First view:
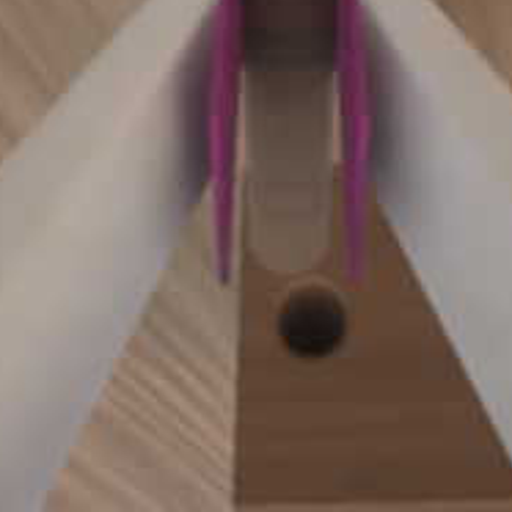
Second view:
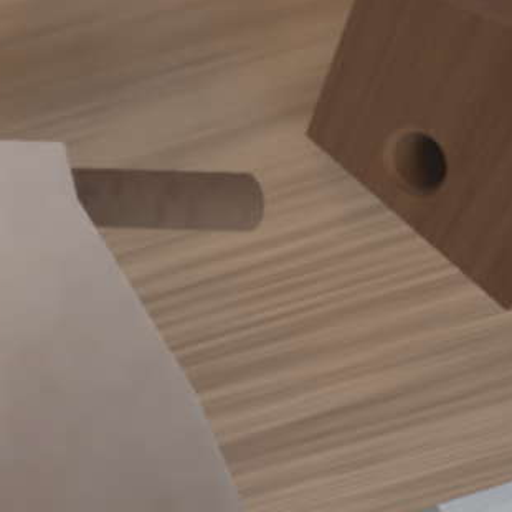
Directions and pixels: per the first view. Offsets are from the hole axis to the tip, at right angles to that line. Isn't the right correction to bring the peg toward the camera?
No

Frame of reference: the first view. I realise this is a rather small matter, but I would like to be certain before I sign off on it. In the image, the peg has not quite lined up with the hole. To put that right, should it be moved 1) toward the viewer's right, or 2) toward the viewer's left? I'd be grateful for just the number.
1

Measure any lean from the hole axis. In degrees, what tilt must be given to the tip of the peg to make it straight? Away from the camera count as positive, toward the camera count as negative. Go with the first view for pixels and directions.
+9.8°

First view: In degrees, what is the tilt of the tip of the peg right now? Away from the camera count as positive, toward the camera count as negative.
-9.8°

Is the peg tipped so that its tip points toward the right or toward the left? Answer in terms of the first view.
Its tip points toward the left.

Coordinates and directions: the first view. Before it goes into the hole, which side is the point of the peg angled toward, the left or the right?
It's angled toward the left.

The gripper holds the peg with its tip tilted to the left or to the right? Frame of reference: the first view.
The tip is tilted to the left.
